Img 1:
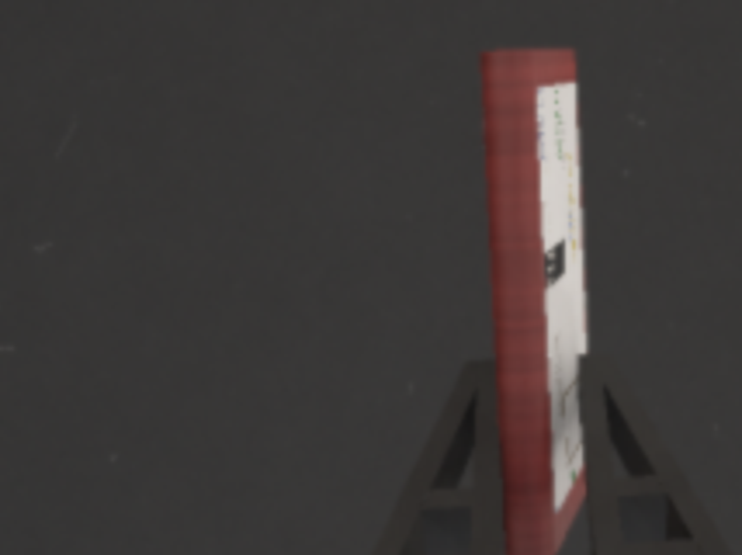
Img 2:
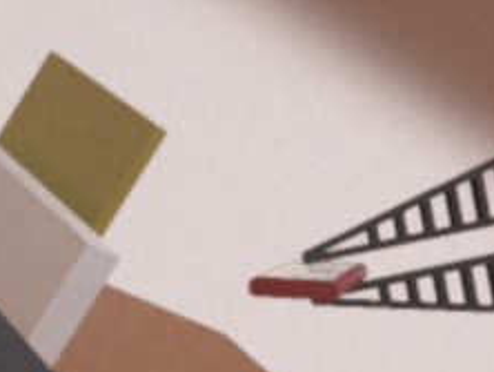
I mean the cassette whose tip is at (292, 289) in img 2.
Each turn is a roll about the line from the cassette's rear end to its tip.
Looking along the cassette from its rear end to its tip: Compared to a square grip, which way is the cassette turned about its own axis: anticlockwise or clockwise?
anticlockwise
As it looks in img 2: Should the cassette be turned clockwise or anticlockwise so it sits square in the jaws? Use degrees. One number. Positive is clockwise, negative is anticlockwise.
-14
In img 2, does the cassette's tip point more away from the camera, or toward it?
toward
